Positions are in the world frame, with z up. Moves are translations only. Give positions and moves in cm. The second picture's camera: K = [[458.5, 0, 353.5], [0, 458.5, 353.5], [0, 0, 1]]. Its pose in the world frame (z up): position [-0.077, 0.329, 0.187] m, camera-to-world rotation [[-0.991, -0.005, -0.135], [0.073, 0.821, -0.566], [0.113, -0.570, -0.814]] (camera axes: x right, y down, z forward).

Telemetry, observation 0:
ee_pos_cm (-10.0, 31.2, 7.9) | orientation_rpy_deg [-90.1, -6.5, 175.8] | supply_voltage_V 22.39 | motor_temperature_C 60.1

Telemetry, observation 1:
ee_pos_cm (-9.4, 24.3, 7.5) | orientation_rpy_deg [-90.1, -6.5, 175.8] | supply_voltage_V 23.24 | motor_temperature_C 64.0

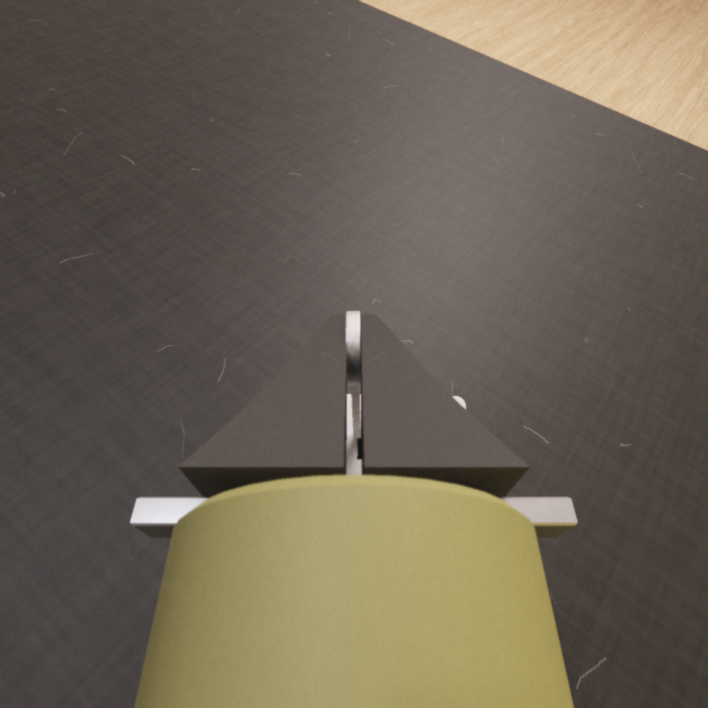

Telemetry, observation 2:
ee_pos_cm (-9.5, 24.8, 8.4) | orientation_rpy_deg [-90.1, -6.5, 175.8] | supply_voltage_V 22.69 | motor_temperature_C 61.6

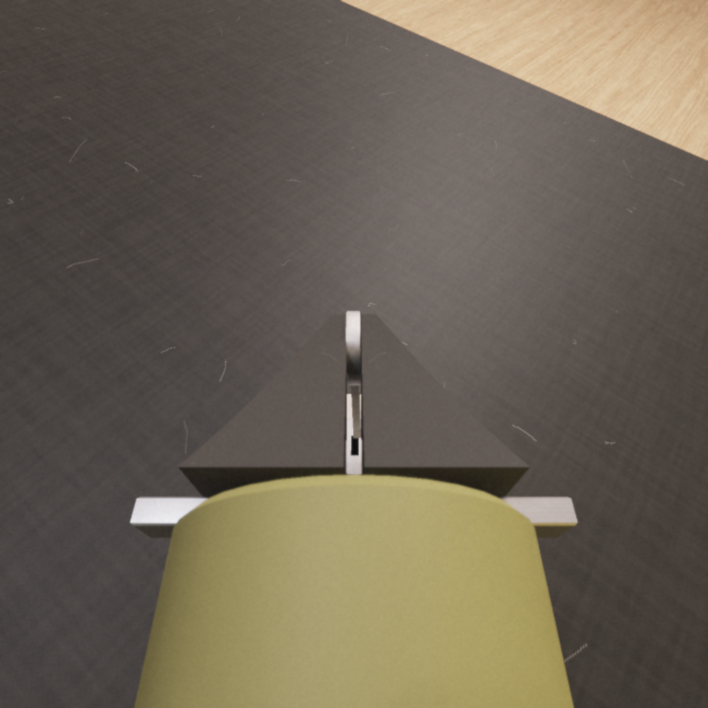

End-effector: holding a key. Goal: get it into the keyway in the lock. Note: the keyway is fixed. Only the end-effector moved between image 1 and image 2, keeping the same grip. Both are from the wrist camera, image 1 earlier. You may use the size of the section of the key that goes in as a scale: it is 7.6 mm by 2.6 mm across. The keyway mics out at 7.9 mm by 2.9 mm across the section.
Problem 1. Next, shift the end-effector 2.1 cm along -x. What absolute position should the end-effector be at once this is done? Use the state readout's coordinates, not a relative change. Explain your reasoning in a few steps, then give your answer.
Now at (-9.5, 24.8, 8.4)
Move by (-2.1, 0.0, 0.0)
x: -9.5 - 2.1 = -11.6
y: 24.8 + 0.0 = 24.8
z: 8.4 + 0.0 = 8.4
Final answer: (-11.6, 24.8, 8.4)

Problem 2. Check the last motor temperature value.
61.6 C

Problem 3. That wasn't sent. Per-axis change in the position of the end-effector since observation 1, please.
(-0.1, 0.5, 0.9)
